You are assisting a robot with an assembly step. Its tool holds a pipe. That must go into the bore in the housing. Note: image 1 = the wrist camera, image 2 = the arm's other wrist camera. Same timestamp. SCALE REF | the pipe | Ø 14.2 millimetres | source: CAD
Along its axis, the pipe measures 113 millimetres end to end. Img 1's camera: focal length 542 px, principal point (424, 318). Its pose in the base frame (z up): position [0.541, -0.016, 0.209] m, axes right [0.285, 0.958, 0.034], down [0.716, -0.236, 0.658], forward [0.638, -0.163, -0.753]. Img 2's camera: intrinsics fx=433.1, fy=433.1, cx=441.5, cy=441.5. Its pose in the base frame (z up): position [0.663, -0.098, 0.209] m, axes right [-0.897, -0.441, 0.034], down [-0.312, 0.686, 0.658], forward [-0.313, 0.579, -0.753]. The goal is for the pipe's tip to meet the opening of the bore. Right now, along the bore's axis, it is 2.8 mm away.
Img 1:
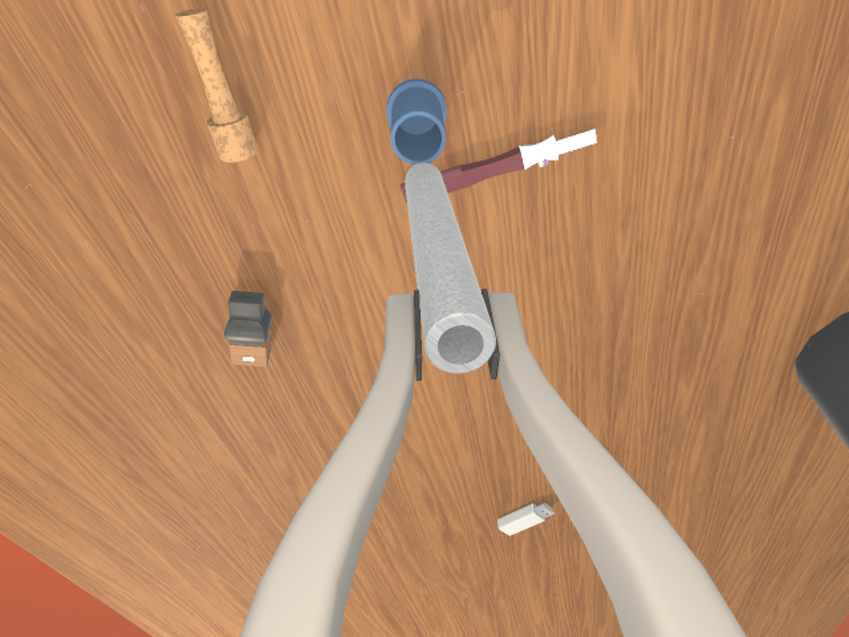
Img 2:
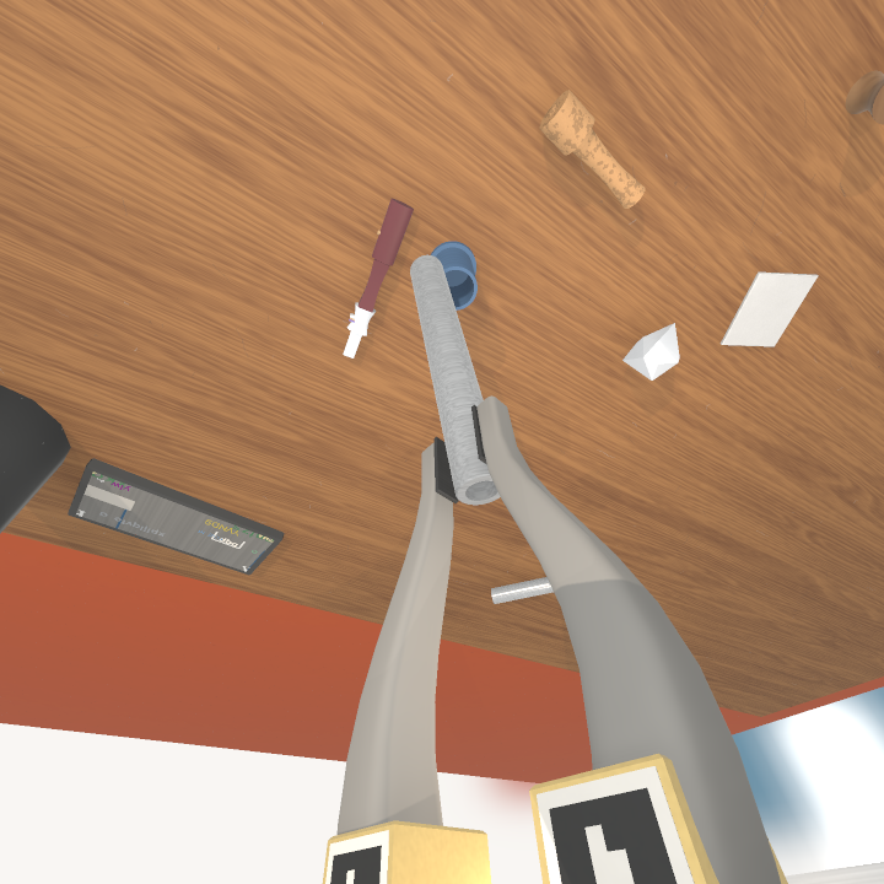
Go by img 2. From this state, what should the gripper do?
Tilt the pipe's rear end 6° to the left and 9° toward the viewer, pivoting on its tip. Shift the pipe 11.7 mm to the right and 10.1 mm away from the viewer. Then guide it straight in.
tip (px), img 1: (423, 181)
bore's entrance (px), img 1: (418, 139)
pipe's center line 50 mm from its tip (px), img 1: (434, 229)
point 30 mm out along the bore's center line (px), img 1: (420, 177)
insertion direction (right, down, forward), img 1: [-0.03, -0.66, 0.75]
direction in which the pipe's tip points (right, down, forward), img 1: [-0.07, -0.50, 0.86]
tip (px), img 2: (426, 271)
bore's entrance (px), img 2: (455, 289)
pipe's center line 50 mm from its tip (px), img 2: (444, 342)
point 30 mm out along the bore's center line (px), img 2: (459, 318)
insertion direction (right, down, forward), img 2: [-0.03, -0.66, 0.75]
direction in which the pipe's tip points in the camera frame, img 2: [-0.15, -0.76, 0.63]
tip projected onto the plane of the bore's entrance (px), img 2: (426, 268)
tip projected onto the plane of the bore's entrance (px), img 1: (423, 178)

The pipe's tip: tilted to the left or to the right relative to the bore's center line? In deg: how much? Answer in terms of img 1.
left, 2°
